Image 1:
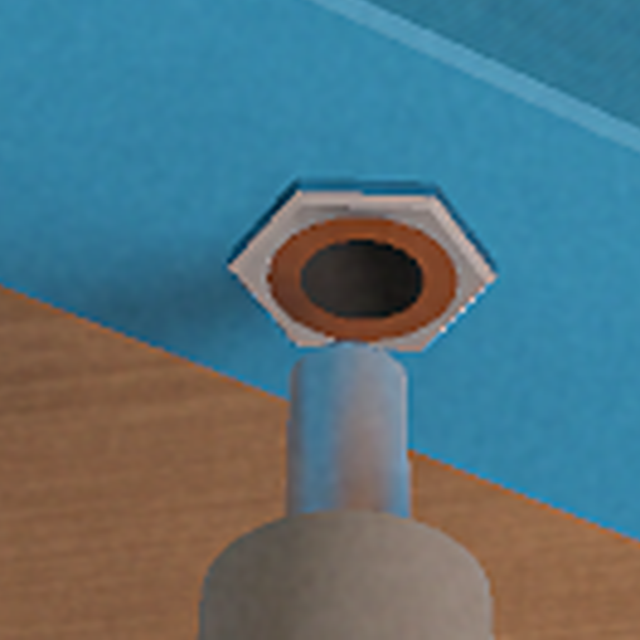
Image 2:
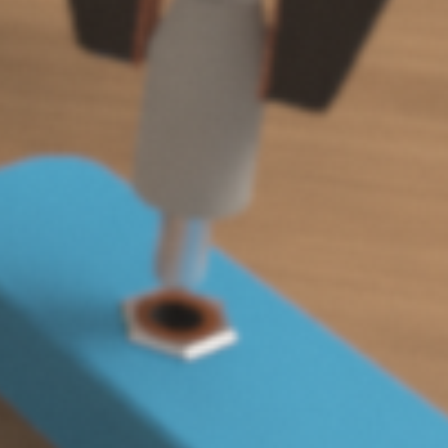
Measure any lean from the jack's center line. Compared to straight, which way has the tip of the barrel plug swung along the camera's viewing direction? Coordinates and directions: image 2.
Toward the camera
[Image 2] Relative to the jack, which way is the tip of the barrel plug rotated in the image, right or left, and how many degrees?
Left, 2 degrees
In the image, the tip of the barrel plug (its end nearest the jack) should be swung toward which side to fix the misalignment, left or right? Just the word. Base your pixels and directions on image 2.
right
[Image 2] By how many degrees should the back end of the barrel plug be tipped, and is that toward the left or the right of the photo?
2°, toward the left.
